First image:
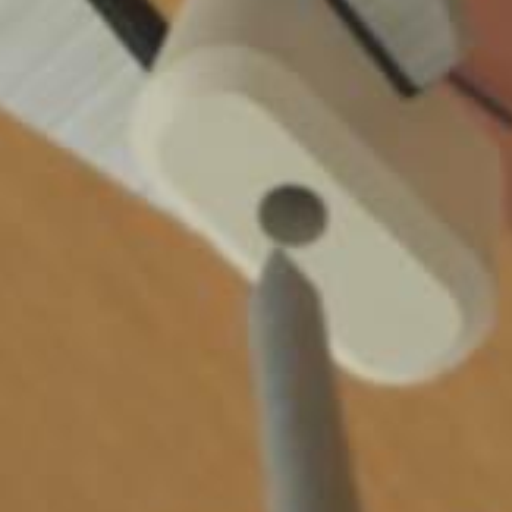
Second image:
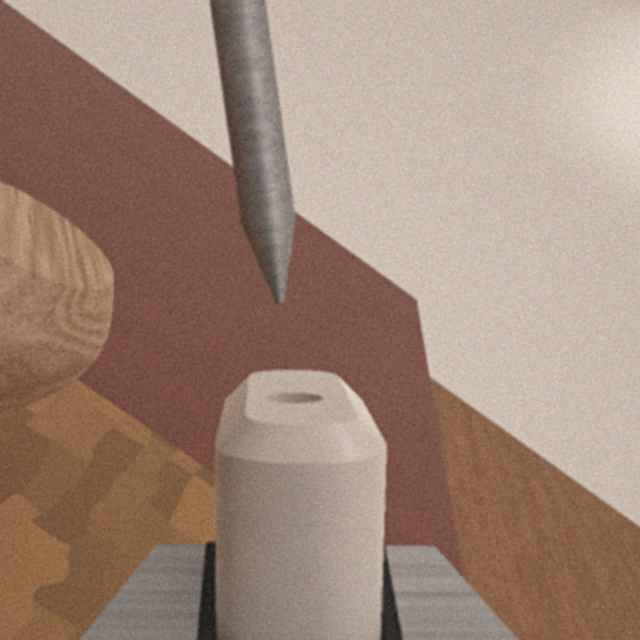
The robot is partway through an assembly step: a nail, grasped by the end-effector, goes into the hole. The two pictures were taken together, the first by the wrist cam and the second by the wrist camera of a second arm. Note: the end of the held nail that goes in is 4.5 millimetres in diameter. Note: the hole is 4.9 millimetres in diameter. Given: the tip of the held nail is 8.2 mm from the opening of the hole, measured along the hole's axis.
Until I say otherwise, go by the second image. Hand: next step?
Swing the nail's tail end 9 degrees right and 9 degrees towards the camera, pivoting on its tip. Shift the nail 1 mm right and 1 mm away from the camera. Then slide it straight in.
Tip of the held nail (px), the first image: (276, 250)
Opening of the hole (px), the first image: (292, 216)
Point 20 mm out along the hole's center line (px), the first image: (249, 379)
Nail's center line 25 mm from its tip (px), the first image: (313, 494)
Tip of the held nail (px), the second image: (279, 302)
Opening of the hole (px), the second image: (294, 397)
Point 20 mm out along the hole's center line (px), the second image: (297, 155)
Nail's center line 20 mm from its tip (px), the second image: (245, 57)
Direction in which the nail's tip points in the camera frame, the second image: [0.14, 0.99, 0.05]
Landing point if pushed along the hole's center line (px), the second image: (278, 400)
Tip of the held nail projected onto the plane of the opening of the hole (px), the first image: (292, 190)
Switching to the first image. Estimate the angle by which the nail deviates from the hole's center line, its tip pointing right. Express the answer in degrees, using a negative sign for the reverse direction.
-12
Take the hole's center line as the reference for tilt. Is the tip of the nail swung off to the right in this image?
No.
